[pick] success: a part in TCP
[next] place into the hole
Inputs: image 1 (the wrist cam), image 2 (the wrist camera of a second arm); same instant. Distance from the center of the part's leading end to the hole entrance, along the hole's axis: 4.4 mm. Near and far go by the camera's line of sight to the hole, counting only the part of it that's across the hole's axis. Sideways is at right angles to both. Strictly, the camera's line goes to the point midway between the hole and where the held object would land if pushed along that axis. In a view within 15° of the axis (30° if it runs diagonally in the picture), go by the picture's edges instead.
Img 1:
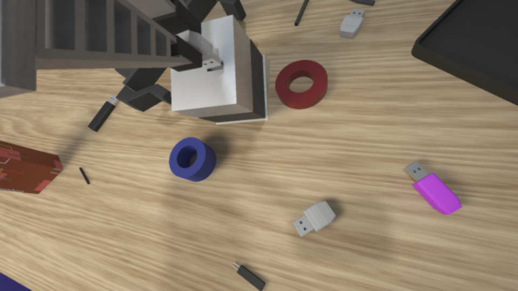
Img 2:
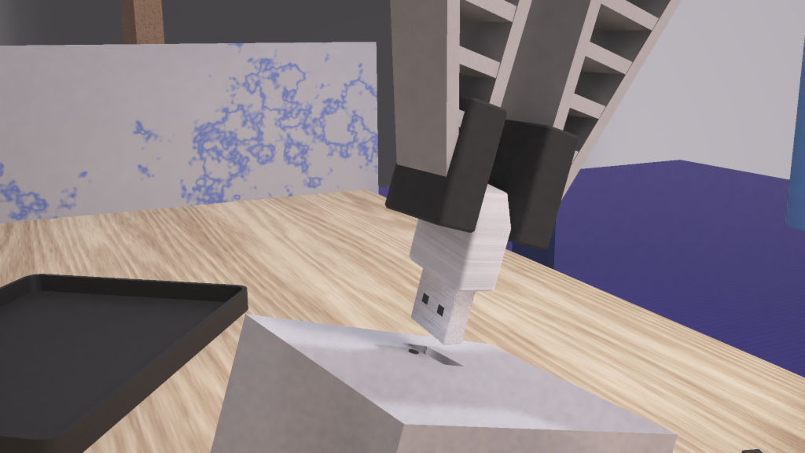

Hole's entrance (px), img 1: [214, 66]
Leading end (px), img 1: [214, 64]
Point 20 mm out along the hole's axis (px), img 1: [199, 55]
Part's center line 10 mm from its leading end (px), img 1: [204, 56]
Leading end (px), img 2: [435, 330]
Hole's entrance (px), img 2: [434, 355]
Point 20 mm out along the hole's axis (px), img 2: [461, 256]
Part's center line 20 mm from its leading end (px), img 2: [459, 235]
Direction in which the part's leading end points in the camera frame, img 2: [-0.22, 0.94, 0.26]
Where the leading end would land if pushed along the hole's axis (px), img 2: [429, 352]
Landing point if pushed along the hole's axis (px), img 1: [217, 66]
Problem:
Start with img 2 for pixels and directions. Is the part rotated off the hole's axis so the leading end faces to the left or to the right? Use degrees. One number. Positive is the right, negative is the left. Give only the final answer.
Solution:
0
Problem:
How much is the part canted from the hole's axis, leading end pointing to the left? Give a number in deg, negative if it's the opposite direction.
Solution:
0
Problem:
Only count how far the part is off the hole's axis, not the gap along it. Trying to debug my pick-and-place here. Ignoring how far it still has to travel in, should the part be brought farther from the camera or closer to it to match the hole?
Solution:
Closer
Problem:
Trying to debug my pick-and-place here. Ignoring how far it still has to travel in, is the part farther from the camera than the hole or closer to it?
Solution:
Farther
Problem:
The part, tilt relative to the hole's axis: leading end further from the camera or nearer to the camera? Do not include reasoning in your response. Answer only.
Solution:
Further
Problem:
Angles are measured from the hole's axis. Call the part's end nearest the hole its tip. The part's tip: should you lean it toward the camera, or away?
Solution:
toward
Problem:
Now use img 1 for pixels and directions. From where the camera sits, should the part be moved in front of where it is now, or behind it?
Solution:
behind
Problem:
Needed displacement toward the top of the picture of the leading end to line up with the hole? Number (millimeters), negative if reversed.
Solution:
-1
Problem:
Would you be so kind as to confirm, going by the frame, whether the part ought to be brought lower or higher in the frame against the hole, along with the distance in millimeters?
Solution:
Lower, 1 mm
